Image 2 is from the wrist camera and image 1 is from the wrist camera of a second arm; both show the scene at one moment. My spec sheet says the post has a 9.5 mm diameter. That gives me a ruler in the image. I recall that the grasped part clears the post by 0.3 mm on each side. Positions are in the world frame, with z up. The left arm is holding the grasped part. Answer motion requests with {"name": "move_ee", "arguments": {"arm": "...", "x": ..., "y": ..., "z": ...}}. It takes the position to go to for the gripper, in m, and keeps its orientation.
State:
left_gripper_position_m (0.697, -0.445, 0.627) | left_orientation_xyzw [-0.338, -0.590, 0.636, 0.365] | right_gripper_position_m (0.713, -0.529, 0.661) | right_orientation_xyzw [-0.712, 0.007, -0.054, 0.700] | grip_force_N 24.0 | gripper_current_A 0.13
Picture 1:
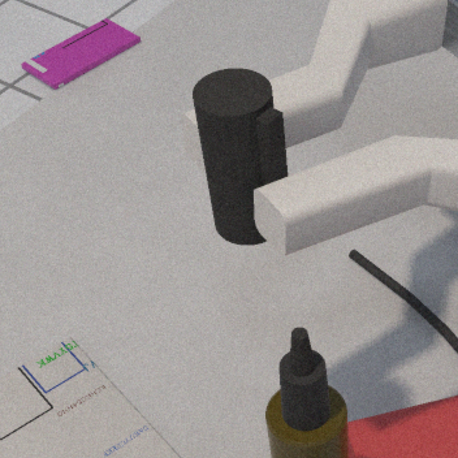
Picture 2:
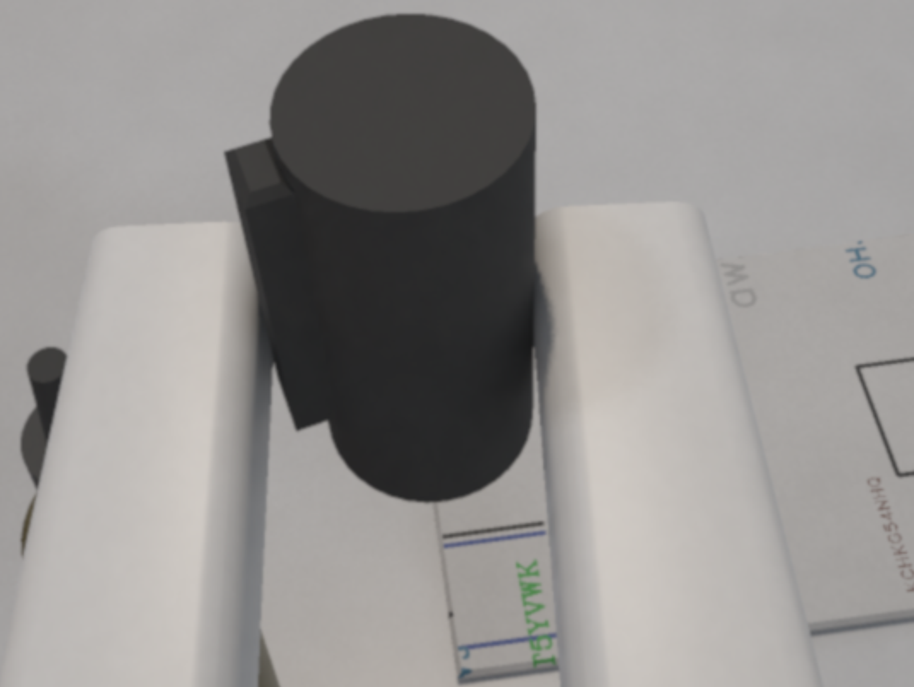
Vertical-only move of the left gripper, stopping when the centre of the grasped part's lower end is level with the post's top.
{"name": "move_ee", "arguments": {"arm": "left", "x": 0.697, "y": -0.445, "z": 0.624}}
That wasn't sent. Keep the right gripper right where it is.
{"name": "move_ee", "arguments": {"arm": "right", "x": 0.713, "y": -0.529, "z": 0.661}}
